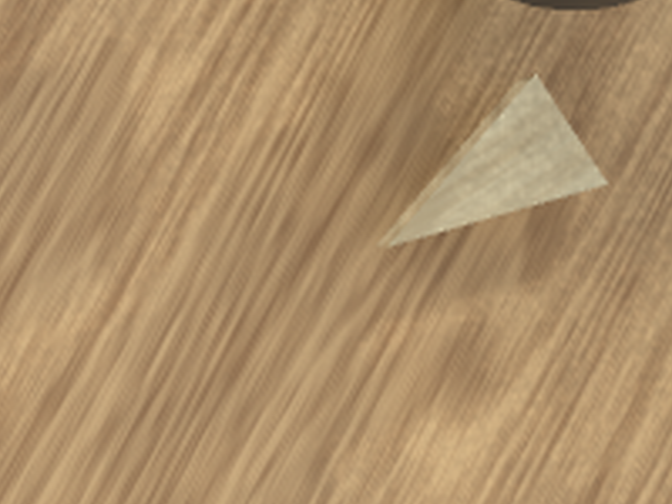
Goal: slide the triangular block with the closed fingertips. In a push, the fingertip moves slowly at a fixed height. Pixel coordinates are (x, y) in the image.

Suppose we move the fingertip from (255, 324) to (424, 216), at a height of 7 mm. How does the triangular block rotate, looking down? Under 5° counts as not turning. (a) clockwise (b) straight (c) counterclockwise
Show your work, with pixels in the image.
In the image, it goes mostly right.
The center of mass is at (500, 170).
The push's line passes through the center of mass.
Pushing right, through the center of mass, slides it with almost no turn.
Answer: b
